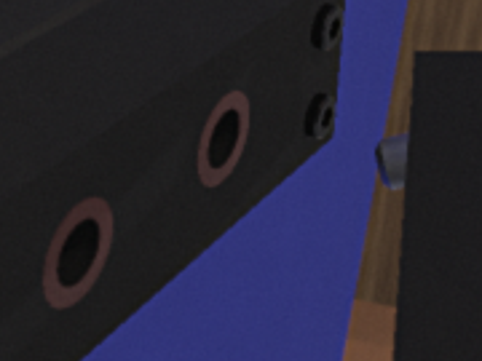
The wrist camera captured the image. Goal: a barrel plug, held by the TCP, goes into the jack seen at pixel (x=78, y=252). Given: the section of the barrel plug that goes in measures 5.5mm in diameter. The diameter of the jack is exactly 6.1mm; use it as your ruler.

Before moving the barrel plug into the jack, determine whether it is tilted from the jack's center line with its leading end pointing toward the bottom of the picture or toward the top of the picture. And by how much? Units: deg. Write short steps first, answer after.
Leading end at (379, 166)
10 mm back along its center line: (471, 143)
If it were straight, that would be at (466, 193)
The difference has a component of 50.2 px toward the top of the picture
At about 9.58 px/mm, that's 50.2 / 9.58 = 5.2 mm
Its back end leans asin(5.2 / 10) = 31° that way, so its leading end points toward the bottom of the picture
=> 31° down
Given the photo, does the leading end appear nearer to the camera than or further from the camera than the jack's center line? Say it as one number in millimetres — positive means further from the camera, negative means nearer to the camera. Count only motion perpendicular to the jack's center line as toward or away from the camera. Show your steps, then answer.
Leading end at (379, 166), jack at (78, 252)
Gap along the axis ≈ 10.8 mm
Pushed straight in, it lands at (288, 138)
Its miss has a component of 157.2 px further from the camera
Scale that way ≈ 4.56 px/mm
Offset = 157.2 / 4.56 = 34.5 mm
=> 34.5
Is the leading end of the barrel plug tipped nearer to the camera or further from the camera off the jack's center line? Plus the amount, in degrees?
12° nearer
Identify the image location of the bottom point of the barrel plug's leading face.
(383, 184)
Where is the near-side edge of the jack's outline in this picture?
(60, 249)
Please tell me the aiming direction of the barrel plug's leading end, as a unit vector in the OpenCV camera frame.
[-0.97, 0.24, -0.02]
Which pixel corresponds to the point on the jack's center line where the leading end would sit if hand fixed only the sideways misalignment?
(189, 291)
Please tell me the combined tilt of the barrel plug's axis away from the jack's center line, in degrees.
33
